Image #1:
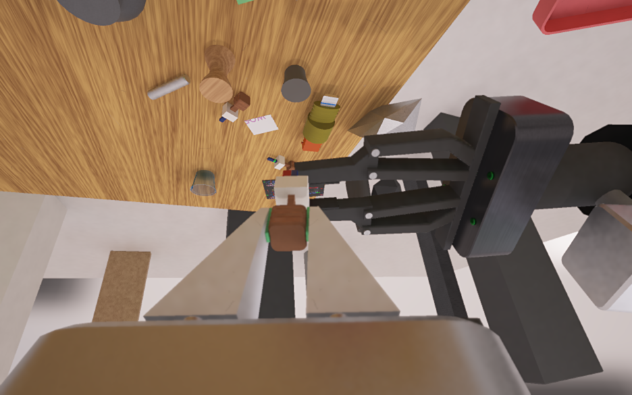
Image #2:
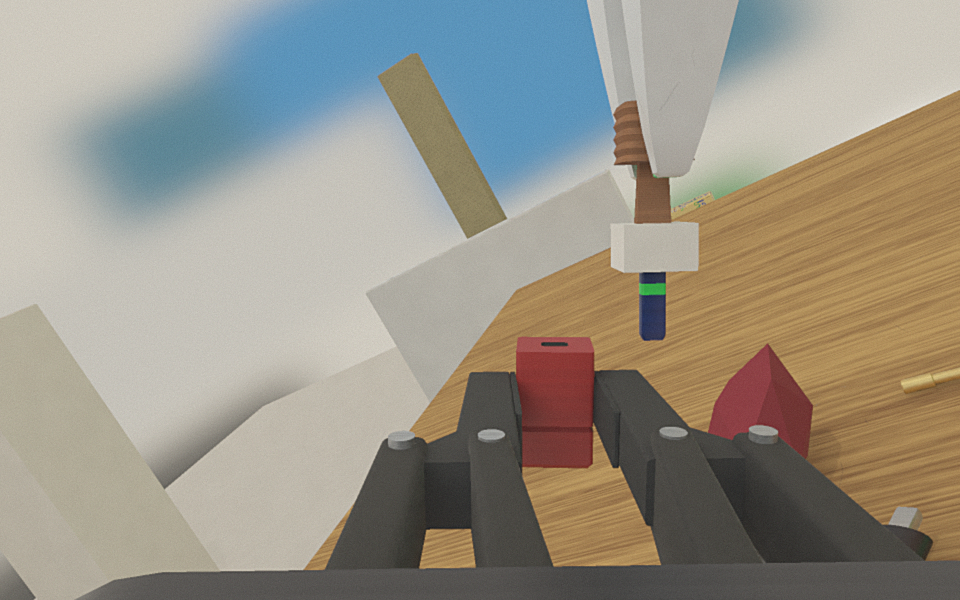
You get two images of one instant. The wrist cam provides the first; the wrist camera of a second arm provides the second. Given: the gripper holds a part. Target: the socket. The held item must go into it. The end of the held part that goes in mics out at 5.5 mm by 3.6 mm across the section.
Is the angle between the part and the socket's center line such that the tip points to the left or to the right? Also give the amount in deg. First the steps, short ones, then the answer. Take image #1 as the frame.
Tip at x=294, y=173
50 mm back along its center line: x=288, y=234
If it were straight, that would be at x=293, y=232
The difference has a component of 5.0 px to the left
At about 2.41 px/mm, that's 5.0 / 2.41 = 2.1 mm
Its rear end leans asin(2.1 / 50) = 2° that way, so its tip points to the right
Answer: 2 degrees right

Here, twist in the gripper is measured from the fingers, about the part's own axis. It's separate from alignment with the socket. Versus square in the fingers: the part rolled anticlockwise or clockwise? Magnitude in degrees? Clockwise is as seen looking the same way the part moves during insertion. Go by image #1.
0 degrees

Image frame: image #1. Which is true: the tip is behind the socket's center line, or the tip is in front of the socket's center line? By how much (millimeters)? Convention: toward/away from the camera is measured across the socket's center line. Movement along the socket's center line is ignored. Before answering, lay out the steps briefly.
Image #1: tip at x=294, y=173, socket at x=293, y=203
Image #2: tip at x=652, y=339, socket at x=554, y=344
Let g be the gap along the axis, d the offset away from image #1's camera, and s the offset to the right in image #1
s ≈ 0.2 mm
In image #1 it looks -17.2 mm out along the axis: 0.59 g + 0.81 d = -17.2
In image #2 it looks 1.3 mm out along the axis: 0.97 g - 0.23 s = 1.3
Solving: g = 1.4 mm, d = -22.2 mm
Answer: 22.2 mm in front

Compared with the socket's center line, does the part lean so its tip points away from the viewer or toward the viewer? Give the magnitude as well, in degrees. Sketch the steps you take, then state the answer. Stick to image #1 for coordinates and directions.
If it were straight, the part would be seen about 30° from end-on
It's seen about 31° from end-on
Its rear end leans 31 - 30 = 1° away from the viewer, so its tip points toward the viewer
Answer: 1 degree toward
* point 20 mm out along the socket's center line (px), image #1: x=293, y=225
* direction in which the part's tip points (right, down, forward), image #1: [-0.01, -0.58, 0.81]
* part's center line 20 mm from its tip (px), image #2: x=652, y=252
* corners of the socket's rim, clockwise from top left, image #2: x=540, y=342, x=567, y=342, x=568, y=346, x=540, y=346
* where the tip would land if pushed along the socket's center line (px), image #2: x=652, y=345
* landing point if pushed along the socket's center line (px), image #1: x=295, y=172

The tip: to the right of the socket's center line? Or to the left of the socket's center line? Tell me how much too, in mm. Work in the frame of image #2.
22.2 mm right

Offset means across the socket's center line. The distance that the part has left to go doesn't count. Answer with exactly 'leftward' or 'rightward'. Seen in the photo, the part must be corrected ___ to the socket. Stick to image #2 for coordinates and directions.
leftward
